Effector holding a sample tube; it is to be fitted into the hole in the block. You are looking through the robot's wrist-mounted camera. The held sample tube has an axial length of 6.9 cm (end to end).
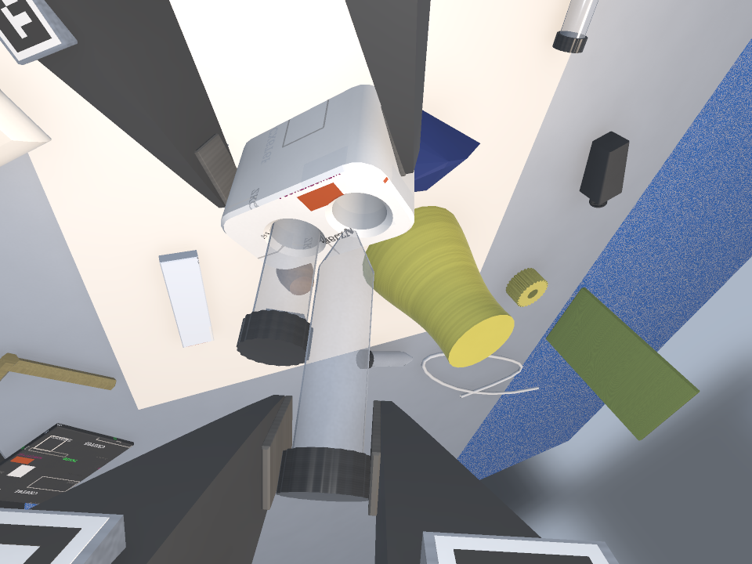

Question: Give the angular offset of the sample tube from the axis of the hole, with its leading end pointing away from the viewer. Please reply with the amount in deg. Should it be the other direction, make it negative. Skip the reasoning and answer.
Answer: 0

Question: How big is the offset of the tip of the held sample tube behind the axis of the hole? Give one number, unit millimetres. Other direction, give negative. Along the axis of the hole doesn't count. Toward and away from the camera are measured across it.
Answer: 3.3

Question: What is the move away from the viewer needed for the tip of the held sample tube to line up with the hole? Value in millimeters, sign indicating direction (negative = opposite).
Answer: -3.3

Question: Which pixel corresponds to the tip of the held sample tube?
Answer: [350, 232]

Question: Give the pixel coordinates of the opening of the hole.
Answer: [359, 216]

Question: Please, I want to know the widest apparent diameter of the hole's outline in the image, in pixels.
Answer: 55

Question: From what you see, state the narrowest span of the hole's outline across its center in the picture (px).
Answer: 36

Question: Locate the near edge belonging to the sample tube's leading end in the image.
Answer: [350, 228]

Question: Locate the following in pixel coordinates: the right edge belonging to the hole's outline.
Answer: [386, 219]

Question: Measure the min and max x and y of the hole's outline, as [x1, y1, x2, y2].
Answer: [331, 197, 386, 234]

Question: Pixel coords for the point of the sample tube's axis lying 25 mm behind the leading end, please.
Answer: [342, 308]

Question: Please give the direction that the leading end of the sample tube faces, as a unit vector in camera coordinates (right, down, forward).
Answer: [0.05, -0.85, 0.53]

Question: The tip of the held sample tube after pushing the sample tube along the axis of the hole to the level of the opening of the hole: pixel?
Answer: [351, 223]

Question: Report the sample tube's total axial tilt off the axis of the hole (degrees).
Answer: 0
